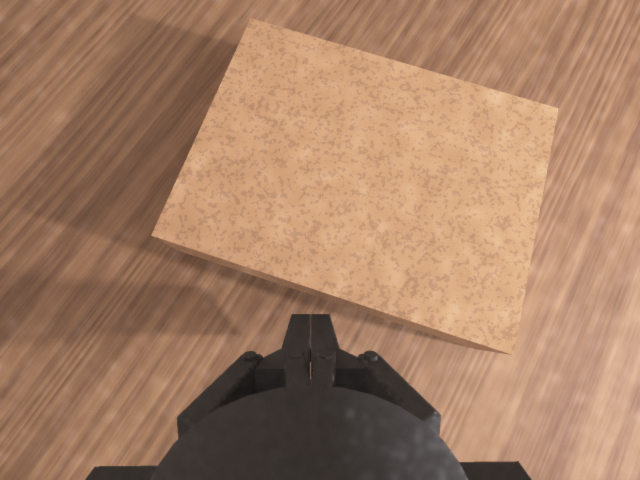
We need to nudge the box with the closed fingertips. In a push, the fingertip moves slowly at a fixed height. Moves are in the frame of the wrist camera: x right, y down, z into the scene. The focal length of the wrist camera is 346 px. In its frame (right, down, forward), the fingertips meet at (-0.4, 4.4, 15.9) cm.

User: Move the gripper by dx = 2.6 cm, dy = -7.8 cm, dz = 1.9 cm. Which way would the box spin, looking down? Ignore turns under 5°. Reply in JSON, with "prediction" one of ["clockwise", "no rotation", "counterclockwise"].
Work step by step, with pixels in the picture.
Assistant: The push goes from (310, 335) to (361, 173).
In the picture, it goes mostly up.
The center of mass is at (362, 182). Projected to the push's height, it's at (364, 176).
The push's line passes through the center of mass.
Pushing up, through the center of mass, slides it with almost no turn.
Answer: {"prediction": "no rotation"}
